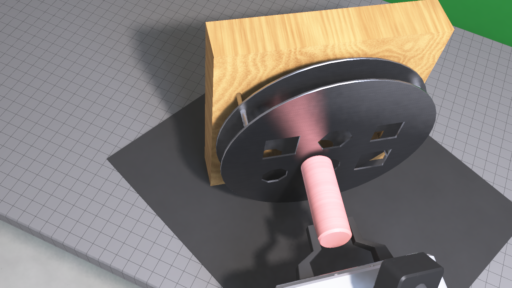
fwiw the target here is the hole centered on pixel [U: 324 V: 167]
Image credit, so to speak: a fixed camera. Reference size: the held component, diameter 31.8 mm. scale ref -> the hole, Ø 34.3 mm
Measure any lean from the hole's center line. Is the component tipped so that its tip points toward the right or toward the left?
Its tip points toward the right.
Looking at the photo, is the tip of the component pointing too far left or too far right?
It's pointing too far right.
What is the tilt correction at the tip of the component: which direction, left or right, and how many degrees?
Left, 3°
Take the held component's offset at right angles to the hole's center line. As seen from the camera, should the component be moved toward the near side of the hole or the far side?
far
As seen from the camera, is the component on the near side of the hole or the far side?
near
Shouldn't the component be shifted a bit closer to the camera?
No
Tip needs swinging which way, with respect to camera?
Toward the camera.
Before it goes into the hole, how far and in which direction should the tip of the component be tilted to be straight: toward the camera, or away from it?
10° toward the camera
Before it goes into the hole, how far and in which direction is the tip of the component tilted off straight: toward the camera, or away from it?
10° away from the camera
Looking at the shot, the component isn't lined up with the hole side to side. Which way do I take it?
Right
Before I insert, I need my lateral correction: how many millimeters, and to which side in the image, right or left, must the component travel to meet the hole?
7.2 mm, right
